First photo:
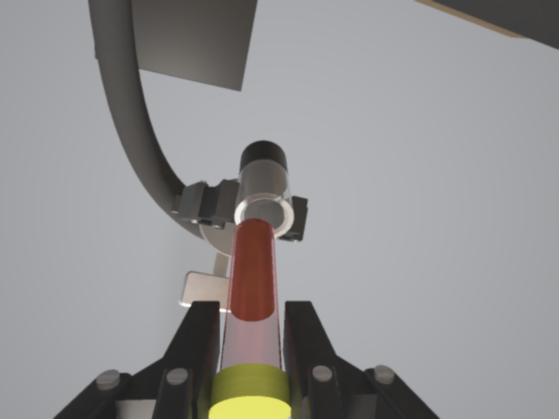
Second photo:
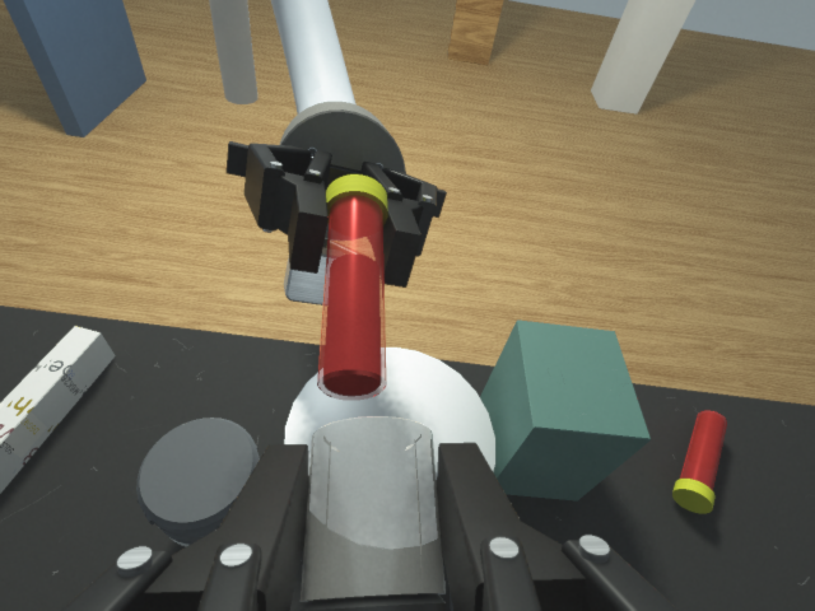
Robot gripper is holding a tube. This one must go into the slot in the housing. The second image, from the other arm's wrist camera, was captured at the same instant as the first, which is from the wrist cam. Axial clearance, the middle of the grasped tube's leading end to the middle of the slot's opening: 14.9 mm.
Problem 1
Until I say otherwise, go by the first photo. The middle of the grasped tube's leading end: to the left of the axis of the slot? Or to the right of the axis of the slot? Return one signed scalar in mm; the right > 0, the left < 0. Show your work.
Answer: Tip at (254, 232), slot at (264, 218)
Gap along the axis ≈ 14.9 mm
Pushed straight in, it lands at (254, 214)
Its miss has a component of 9.9 px to the left
Scale that way ≈ 1.86 px/mm
Offset = 9.9 / 1.86 = 5.3 mm
Answer: -5.3

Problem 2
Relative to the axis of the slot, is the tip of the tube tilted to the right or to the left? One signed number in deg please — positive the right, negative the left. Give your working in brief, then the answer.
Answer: Tip at (254, 232)
50 mm back along its center line: (252, 323)
If it were straight, that would be at (251, 323)
The difference has a component of 0.3 px to the right
At about 2.74 px/mm, that's 0.3 / 2.74 = 0.1 mm
Its back end leans asin(0.1 / 50) = 0° that way
Answer: 0

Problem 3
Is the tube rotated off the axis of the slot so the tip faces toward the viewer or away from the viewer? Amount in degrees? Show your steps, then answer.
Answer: Tip at (254, 232)
50 mm back along its center line: (252, 323)
If it were straight, that would be at (251, 323)
The difference has a component of 0.3 px toward the viewer
At about 1.55 px/mm, that's 0.3 / 1.55 = 0.2 mm
Its back end leans asin(0.2 / 50) = 0° that way
Answer: 0 degrees

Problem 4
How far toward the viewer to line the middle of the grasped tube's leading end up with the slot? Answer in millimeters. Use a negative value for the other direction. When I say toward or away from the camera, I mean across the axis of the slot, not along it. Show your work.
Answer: The first photo: tip at (254, 232), slot at (264, 218)
The second photo: tip at (352, 388), slot at (372, 437)
Let g be the gap along the axis, d the offset away from the first photo's camera, and s the offset to the right in the first photo
s ≈ -5.3 mm
In the first photo it looks 7.1 mm out along the axis: 0.63 g + 0.78 d + 0.02 s = 7.1
In the second photo it looks 13.8 mm out along the axis: 0.95 g + 0.3 d - 0.09 s = 13.8
Solving: g = 14.9 mm, d = -2.8 mm
Answer: -2.8
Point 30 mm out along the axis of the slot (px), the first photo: (265, 258)
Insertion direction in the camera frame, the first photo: [-0.05, -0.61, 0.79]
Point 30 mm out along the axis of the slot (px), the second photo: (372, 340)
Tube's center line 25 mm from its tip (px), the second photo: (353, 316)
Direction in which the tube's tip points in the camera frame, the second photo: [0.05, 0.82, -0.57]
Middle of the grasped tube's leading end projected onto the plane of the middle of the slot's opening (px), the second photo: (351, 439)
